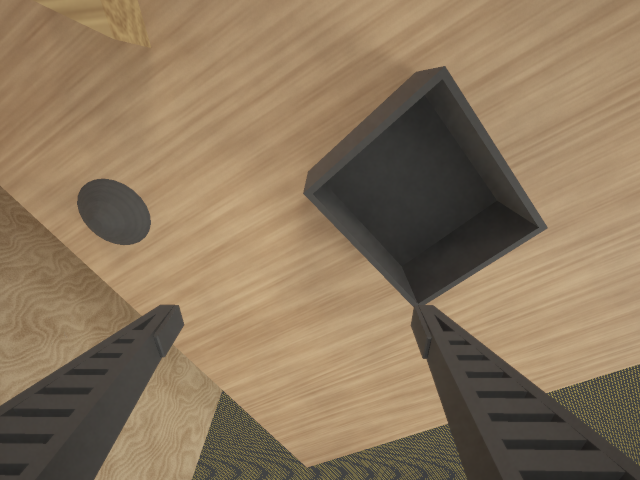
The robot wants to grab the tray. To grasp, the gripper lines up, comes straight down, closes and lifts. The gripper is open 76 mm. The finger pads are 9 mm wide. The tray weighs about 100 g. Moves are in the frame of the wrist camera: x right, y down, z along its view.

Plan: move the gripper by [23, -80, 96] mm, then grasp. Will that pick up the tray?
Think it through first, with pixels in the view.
Open fingertips: [284, 155] and [401, 154]
Their height above the table: 22 mm
Way in: clear.
The fingers overlap it by 31 mm from their tips.
Width at the pads: 16 mm
Once gripped, the pads press on it head-on.
Weight: about 100 g
Center of mass: [413, 194], 60 mm horizontally from the middle of where it's gripped
The pads can hold that.
Answer: Yes

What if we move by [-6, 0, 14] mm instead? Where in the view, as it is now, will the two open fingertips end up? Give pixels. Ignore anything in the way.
[182, 305] and [384, 306]

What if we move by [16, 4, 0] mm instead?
[230, 327] and [461, 328]

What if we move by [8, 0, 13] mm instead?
[218, 306] and [422, 306]
